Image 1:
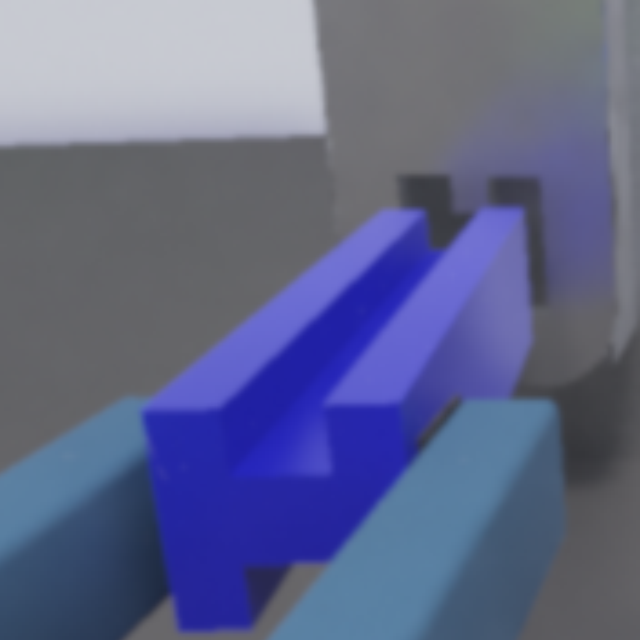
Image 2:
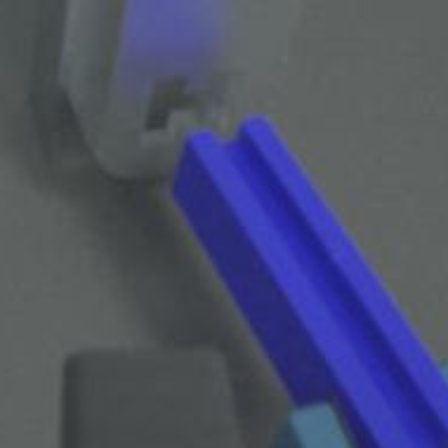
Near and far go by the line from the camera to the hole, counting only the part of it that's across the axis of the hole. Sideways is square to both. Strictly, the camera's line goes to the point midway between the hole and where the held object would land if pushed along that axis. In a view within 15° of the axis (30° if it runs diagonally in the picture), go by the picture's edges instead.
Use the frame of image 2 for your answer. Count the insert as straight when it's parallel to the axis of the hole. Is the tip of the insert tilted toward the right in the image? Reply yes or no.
no
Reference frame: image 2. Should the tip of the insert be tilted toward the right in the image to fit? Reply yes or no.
yes
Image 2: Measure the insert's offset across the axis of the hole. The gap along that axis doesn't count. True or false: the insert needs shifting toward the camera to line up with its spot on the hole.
True
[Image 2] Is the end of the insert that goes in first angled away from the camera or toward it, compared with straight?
toward
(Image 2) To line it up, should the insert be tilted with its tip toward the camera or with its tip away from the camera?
Tilt it 3° with its tip away from the camera.
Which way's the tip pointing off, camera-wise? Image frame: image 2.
Toward the camera.
